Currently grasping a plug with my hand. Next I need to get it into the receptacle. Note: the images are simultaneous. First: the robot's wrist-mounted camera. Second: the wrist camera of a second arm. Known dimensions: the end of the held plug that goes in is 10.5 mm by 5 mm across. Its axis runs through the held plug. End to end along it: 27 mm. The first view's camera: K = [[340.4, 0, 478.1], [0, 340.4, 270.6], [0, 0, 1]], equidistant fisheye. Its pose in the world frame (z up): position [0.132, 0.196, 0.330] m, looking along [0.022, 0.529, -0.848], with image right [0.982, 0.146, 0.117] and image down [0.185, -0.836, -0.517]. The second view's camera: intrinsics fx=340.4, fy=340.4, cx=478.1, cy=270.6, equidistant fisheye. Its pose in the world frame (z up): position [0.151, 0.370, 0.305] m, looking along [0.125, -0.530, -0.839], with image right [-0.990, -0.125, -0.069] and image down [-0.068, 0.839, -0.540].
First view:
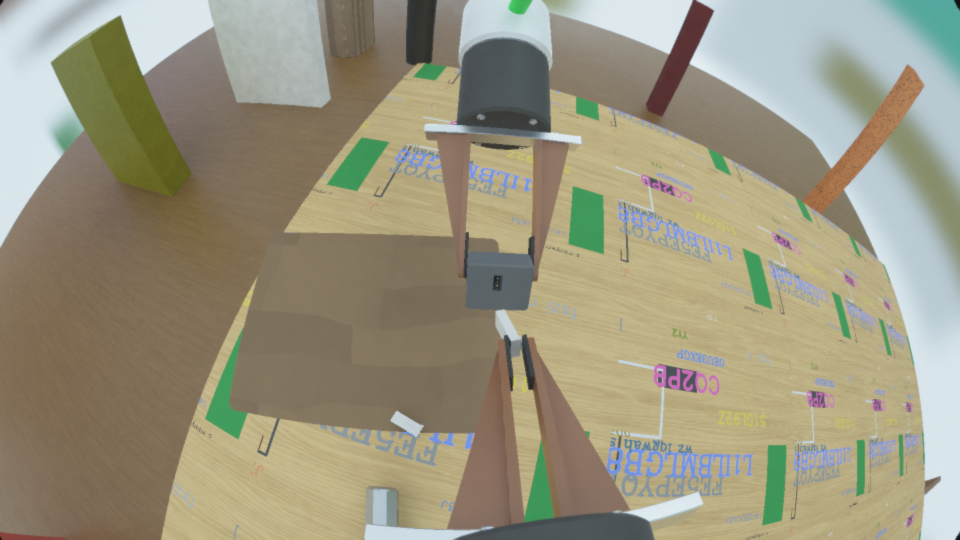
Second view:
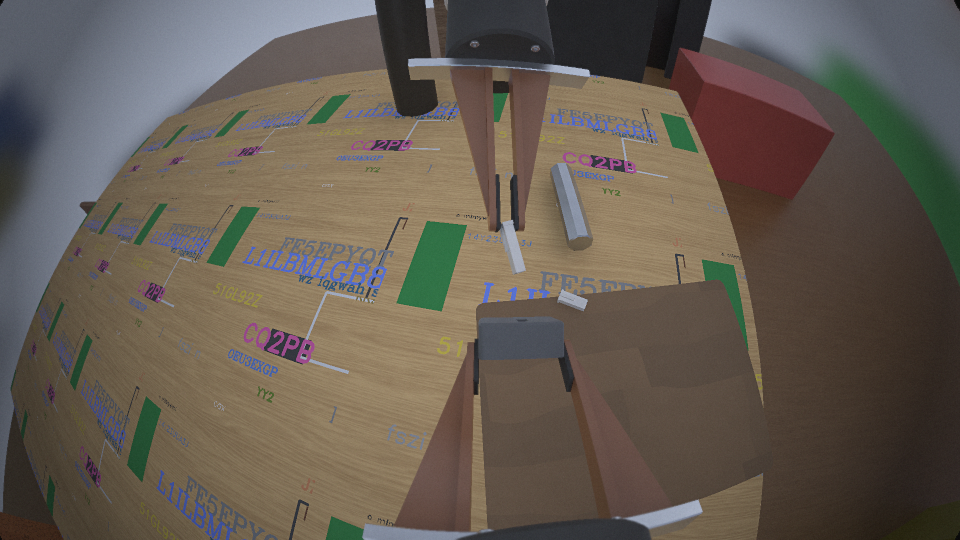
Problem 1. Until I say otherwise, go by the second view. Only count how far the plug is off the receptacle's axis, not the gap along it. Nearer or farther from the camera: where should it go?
nearer
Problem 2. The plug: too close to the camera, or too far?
Too far
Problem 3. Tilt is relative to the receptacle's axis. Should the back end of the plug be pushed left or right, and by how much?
Right, 14°
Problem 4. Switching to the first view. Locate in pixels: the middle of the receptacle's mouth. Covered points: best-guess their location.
[497, 283]
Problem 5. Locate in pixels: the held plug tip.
[499, 317]
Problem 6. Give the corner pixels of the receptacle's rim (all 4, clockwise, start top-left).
[493, 275], [502, 275], [501, 290], [492, 290]
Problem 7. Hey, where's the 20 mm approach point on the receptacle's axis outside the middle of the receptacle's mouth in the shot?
[499, 301]
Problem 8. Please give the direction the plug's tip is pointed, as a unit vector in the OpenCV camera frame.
[-0.26, -0.49, 0.83]
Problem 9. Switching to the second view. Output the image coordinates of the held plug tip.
[519, 272]
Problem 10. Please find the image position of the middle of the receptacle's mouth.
[522, 320]
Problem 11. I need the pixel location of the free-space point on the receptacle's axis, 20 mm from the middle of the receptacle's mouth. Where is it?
[521, 279]
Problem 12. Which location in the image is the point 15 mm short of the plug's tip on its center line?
[511, 244]
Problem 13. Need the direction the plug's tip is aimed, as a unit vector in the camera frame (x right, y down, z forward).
[0.26, 0.96, -0.06]
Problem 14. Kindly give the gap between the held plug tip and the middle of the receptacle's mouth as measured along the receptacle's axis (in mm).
24
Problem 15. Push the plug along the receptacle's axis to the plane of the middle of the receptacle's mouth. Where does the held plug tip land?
[519, 318]
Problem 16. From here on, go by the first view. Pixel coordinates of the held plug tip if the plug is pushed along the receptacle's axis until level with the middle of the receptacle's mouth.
[496, 294]
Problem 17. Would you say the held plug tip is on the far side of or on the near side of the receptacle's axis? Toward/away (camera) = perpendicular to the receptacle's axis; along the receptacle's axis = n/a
far side
